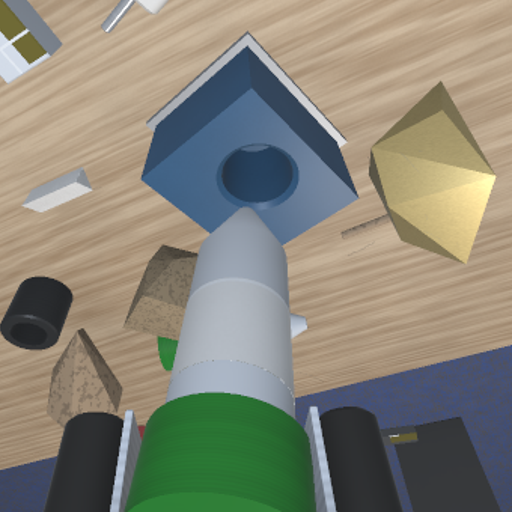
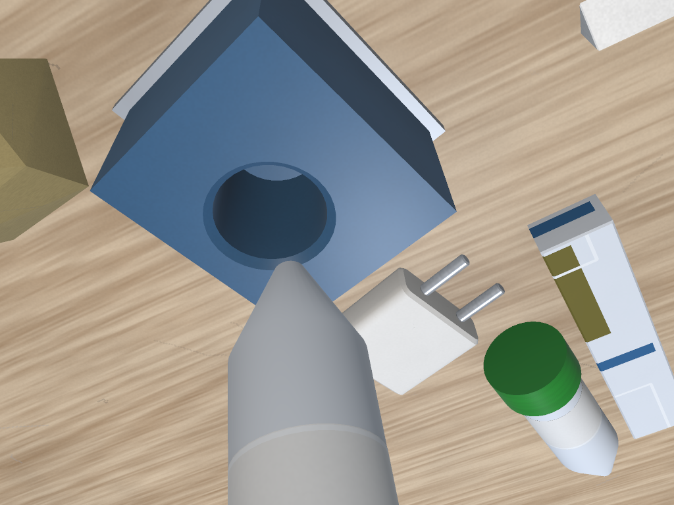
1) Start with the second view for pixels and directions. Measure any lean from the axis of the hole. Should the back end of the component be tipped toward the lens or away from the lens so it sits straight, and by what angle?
Toward the lens, 6°
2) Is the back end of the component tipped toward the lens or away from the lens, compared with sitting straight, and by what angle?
Away from the lens, 6°
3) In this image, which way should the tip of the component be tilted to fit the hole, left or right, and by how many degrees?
Right, 5 degrees
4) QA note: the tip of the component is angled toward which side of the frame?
Left
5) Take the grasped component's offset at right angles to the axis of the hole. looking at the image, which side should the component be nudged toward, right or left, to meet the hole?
left
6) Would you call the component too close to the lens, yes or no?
Yes
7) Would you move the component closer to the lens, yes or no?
No
